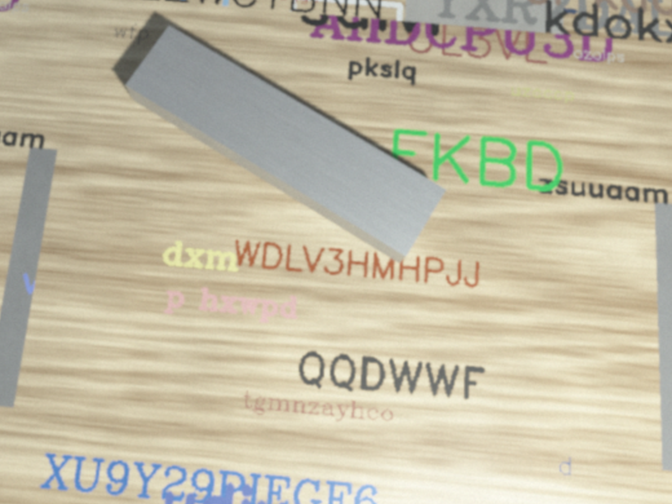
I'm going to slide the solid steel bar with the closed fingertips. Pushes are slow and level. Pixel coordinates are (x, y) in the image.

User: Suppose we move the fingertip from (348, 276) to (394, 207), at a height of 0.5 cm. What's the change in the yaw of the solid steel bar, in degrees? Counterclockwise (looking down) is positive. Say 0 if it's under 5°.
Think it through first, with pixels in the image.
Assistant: In the image, it goes mostly up.
The center of mass is at (282, 143).
The push's line passes right of the center of mass.
Pushing up, right of the center of mass, turns it counterclockwise.
Answer: 13
